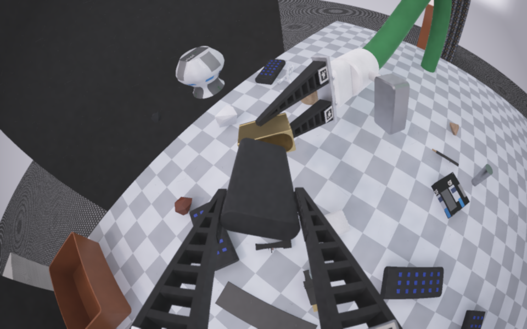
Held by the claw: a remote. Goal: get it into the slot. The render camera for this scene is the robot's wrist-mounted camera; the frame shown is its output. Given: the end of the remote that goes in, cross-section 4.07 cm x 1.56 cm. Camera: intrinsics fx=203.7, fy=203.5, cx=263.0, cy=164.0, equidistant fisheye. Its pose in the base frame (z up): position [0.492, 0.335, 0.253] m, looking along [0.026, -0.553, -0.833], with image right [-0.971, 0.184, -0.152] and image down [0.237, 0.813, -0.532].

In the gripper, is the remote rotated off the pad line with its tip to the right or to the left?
Right

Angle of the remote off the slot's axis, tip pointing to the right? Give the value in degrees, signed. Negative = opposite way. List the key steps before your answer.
Tip at (262, 149)
50 mm back along its center line: (261, 184)
If it were straight, that would be at (266, 194)
The difference has a component of 3.2 px to the left
At about 1.53 px/mm, that's 3.2 / 1.53 = 2.1 mm
Its tail end leans asin(2.1 / 50) = 2° that way, so its tip points to the right
Answer: 2

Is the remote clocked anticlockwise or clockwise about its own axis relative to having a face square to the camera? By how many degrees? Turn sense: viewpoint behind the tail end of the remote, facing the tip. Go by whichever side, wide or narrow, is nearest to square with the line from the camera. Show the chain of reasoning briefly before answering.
Across its tip, its midline runs from (240, 144) to (284, 155)
Square to the camera, that would run from (239, 149) to (285, 150)
So it's rolled about 14° clockwise
Answer: 14° clockwise

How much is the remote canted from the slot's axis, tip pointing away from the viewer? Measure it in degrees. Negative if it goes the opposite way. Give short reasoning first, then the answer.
If it were straight, the remote would be seen about 37° from end-on
It's seen about 26° from end-on
Its tail end leans 37 - 26 = 11° toward the viewer, so its tip points away from the viewer
Answer: 11

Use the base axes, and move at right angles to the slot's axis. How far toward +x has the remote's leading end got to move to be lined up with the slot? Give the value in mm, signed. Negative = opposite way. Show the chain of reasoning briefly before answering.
Move to the right ≈ 4.2 mm, along [-0.99, 0.11, -0.09]
Move away from the viewer ≈ 0.2 mm, along [0.12, 0.26, -0.96]
x: 4.2 × -0.99 + 0.2 × 0.12 = -4.1 mm
Answer: -4.1

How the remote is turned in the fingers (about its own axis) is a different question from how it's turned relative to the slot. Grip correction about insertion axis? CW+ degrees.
-15°

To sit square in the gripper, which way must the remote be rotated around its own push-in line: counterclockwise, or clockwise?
It must be rotated counterclockwise, by 15 degrees.

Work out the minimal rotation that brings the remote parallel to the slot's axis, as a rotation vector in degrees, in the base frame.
[-11, 1, 1]

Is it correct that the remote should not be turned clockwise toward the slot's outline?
Yes

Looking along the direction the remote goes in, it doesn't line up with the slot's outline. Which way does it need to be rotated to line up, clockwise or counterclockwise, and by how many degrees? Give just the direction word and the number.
counterclockwise 31

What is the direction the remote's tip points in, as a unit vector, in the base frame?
[-0.10, -0.89, -0.45]

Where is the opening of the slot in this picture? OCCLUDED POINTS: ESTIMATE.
(267, 147)

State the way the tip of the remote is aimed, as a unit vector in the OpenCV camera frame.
[0.01, -0.50, 0.86]

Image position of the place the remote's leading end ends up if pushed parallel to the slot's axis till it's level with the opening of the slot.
(262, 147)
